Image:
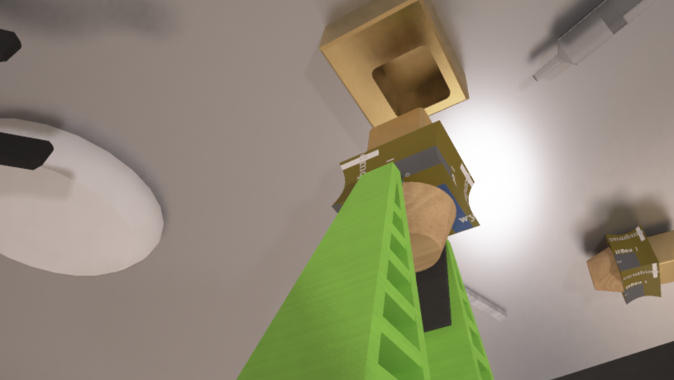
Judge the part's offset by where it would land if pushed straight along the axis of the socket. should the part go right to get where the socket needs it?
yes

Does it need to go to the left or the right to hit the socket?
right

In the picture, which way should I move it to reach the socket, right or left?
right

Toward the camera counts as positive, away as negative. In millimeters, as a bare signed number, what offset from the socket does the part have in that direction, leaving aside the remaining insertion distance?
-6.4

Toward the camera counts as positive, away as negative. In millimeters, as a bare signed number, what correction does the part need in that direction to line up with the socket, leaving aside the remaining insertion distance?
6.4

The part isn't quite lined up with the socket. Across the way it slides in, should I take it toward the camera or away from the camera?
toward
